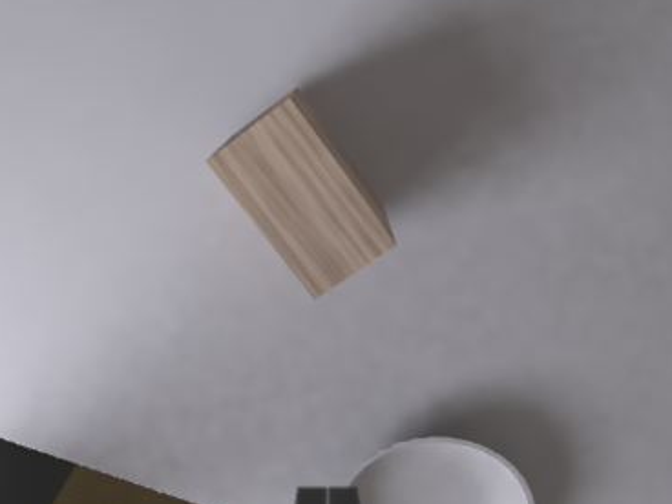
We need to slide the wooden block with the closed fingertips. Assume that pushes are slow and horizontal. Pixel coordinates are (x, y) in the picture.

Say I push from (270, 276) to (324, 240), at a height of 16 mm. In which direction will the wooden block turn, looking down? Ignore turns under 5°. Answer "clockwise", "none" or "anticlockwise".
anticlockwise
